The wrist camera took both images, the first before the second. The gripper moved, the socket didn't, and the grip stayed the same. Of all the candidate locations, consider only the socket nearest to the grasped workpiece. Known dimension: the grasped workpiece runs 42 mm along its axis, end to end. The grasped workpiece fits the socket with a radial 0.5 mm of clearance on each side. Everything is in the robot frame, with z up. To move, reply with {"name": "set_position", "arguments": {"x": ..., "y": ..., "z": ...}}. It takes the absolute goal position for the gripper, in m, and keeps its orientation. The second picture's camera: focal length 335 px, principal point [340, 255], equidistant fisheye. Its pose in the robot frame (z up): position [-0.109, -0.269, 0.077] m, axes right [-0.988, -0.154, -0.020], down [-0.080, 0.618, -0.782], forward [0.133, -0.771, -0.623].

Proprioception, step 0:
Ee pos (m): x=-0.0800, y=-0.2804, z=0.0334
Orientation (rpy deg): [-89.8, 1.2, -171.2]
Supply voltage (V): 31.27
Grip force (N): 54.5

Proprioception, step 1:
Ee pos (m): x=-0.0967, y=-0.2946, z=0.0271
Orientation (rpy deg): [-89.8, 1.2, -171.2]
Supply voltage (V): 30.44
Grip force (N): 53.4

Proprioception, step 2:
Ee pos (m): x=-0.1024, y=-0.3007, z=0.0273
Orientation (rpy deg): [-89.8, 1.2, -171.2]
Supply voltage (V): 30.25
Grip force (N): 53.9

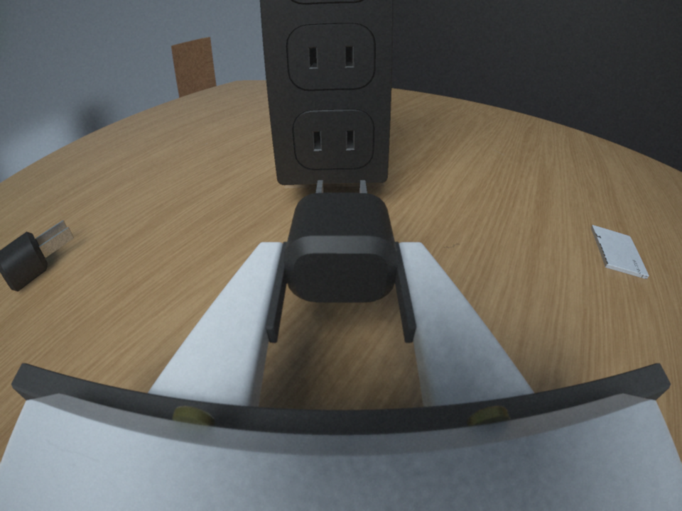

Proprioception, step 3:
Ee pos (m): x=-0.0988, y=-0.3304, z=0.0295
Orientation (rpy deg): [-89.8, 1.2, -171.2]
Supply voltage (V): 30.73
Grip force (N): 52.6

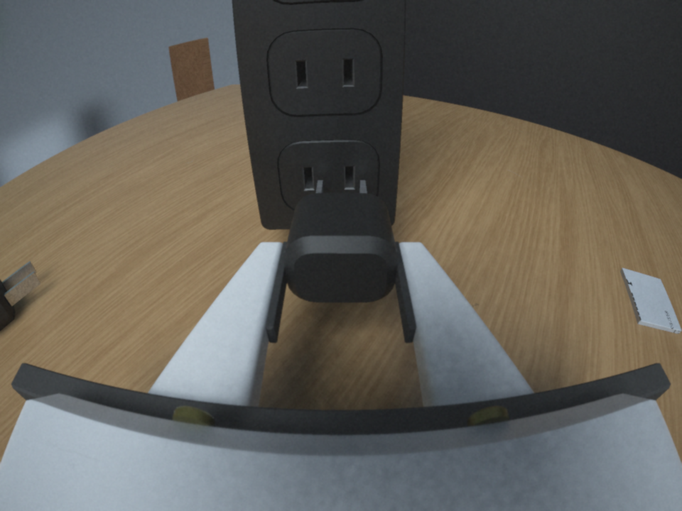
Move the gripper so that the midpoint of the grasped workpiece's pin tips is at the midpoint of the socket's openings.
{"name": "set_position", "arguments": {"x": -0.0946, "y": -0.3325, "z": 0.0319}}
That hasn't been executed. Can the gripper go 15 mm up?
{"name": "set_position", "arguments": {"x": -0.0988, "y": -0.3304, "z": 0.0445}}
